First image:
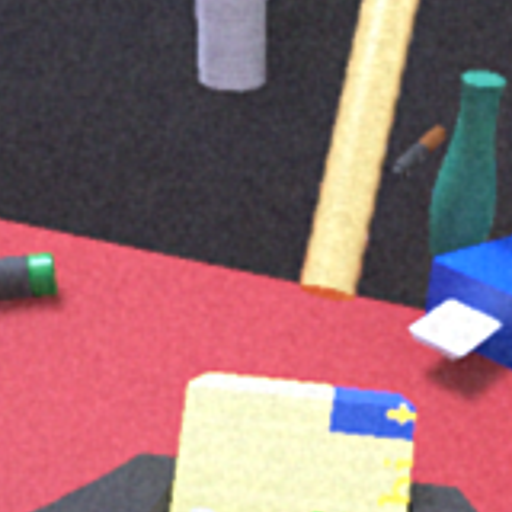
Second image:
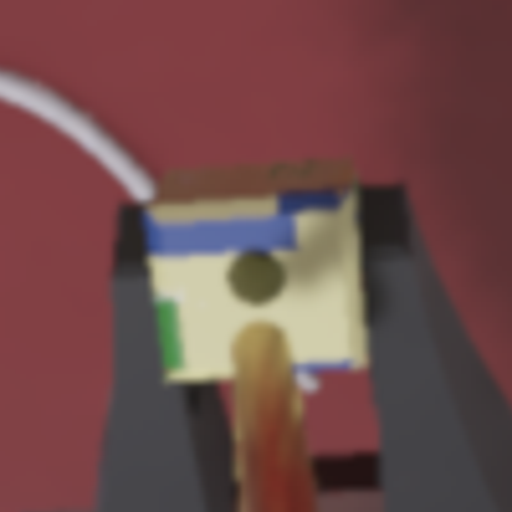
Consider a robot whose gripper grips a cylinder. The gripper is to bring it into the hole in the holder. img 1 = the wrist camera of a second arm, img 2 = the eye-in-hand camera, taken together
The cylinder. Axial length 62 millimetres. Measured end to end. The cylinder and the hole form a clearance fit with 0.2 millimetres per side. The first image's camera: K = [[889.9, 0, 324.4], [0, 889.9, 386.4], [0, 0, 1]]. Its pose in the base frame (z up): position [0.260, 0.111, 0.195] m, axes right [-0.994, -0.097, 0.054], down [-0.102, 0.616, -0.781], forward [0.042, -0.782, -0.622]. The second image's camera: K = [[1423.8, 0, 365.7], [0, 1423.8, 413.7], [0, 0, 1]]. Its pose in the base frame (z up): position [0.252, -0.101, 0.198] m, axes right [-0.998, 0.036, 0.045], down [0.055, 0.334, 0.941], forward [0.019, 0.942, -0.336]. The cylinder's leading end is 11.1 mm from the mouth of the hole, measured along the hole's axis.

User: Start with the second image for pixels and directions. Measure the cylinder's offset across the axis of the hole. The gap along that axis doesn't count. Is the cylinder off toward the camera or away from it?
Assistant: away
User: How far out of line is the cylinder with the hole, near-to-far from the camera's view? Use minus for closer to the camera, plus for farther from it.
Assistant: +3.8 mm
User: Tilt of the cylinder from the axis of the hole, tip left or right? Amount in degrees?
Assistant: left, 7.0°
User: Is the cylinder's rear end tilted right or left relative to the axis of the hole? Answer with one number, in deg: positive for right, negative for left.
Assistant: 7.0
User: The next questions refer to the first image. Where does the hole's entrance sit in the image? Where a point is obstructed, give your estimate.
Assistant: (308,401)
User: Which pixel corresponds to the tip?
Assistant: (326,293)
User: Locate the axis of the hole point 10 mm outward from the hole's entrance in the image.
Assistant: (318,313)
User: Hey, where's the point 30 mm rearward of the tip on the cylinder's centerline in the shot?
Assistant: (383,32)
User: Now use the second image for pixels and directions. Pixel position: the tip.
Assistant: (261,348)
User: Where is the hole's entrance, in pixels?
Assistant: (256,277)
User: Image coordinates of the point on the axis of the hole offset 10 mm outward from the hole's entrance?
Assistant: (249,304)
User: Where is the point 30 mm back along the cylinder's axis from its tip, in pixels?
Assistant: (277,488)
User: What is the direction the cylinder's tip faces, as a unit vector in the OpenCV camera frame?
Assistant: [-0.11, -0.42, 0.90]
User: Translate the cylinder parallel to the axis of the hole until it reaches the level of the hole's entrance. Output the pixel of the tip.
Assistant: (268,315)
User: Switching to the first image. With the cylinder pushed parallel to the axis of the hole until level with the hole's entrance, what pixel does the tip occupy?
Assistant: (315,395)
